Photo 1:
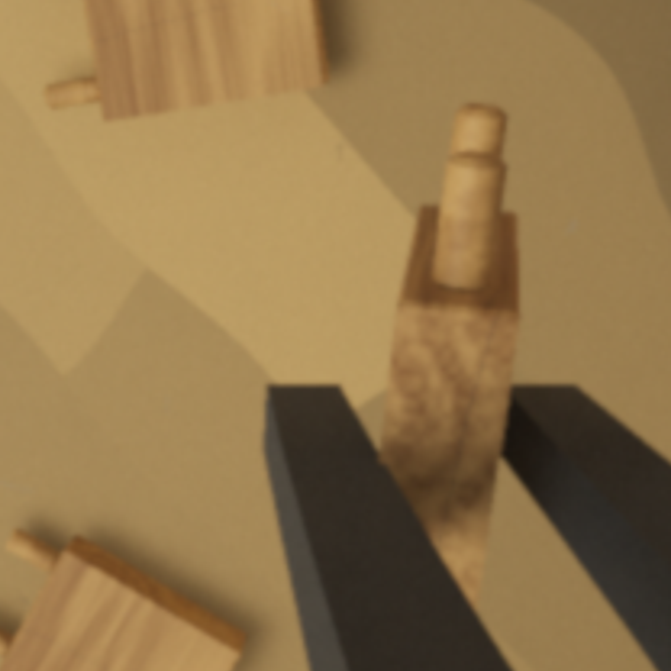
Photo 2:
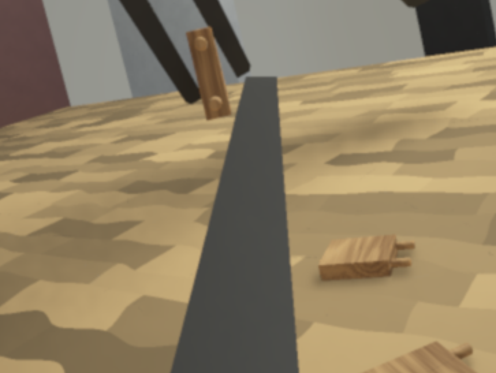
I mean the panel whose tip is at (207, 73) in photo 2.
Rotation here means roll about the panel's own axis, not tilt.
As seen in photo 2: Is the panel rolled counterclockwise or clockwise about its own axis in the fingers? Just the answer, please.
clockwise
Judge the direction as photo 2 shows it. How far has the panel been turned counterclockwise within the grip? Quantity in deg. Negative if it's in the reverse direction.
-16
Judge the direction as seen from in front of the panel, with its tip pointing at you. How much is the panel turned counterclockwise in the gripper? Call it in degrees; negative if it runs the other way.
-16
